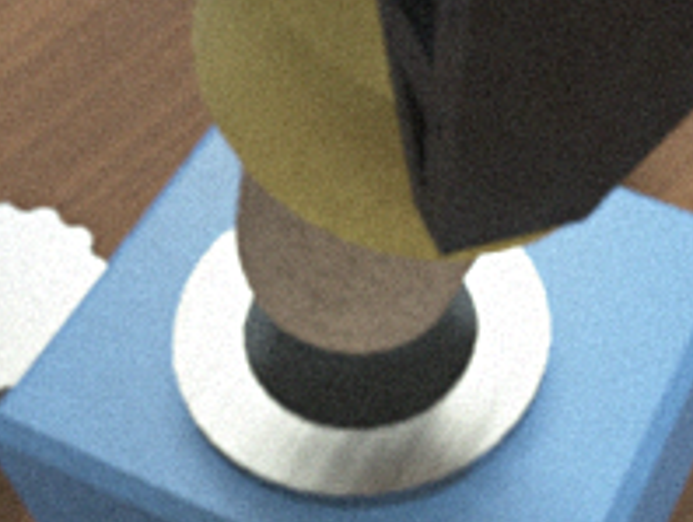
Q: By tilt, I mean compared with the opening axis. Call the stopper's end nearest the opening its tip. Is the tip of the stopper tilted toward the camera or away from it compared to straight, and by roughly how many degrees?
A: Away from the camera, 11°

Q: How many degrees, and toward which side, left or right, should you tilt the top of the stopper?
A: 13 degrees, left

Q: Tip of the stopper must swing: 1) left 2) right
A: 2

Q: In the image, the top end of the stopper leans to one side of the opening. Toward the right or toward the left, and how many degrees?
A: Toward the right, 13°
